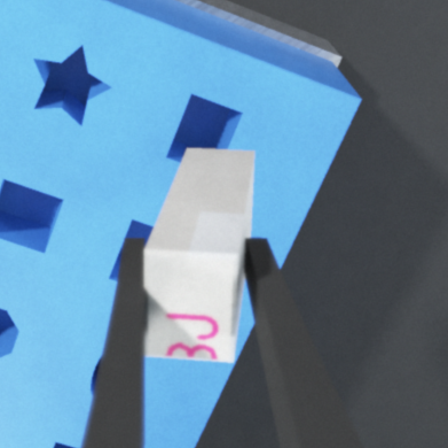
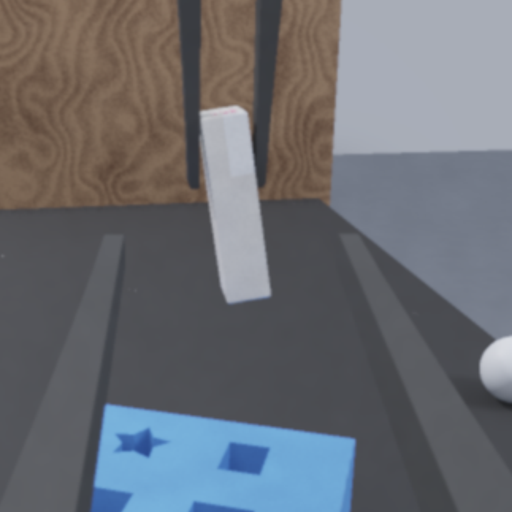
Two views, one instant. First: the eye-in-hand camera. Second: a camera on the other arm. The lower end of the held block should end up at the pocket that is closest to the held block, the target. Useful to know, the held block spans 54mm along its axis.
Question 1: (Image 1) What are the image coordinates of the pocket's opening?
(204, 135)
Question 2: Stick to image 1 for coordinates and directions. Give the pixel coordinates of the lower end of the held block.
(219, 190)
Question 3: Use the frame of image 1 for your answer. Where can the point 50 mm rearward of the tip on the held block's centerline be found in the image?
(192, 297)
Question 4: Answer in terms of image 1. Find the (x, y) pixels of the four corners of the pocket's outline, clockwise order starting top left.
(191, 93), (242, 112), (216, 175), (165, 157)
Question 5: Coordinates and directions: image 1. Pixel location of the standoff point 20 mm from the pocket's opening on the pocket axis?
(209, 162)
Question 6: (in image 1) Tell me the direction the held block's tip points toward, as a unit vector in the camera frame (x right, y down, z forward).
[0.14, -0.39, 0.91]
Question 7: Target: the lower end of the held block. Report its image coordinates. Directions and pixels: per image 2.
(245, 292)
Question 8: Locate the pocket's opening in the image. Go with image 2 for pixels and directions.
(244, 458)
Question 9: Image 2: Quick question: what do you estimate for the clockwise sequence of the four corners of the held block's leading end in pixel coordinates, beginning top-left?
(223, 288), (260, 282), (268, 297), (229, 303)
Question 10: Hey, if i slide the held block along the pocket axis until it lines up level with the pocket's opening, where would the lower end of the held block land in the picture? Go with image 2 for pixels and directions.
(241, 448)
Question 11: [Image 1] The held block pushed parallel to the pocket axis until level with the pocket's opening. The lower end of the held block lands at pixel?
(204, 112)
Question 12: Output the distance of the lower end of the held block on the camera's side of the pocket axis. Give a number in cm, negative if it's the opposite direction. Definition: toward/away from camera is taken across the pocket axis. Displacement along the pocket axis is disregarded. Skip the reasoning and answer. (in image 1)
0.55
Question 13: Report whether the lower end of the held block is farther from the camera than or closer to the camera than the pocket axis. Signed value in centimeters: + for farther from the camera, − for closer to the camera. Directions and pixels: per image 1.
-0.55
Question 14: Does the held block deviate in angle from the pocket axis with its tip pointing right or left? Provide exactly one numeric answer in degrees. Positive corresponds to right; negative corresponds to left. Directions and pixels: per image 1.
8
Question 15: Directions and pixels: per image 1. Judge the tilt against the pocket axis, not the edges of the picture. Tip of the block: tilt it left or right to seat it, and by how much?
Left by 8°
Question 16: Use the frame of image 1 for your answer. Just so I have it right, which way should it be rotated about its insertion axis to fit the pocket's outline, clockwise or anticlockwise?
Clockwise
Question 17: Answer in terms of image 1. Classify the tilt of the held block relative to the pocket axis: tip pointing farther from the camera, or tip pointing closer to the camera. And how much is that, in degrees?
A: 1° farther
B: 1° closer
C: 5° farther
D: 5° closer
C
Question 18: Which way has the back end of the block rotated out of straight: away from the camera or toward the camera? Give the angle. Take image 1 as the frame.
Toward the camera, 5°
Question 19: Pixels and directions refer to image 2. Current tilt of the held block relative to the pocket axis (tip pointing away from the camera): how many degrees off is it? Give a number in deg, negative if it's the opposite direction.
-1
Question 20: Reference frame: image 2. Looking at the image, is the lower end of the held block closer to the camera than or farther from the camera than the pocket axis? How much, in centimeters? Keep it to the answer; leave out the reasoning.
farther, 0.55 cm
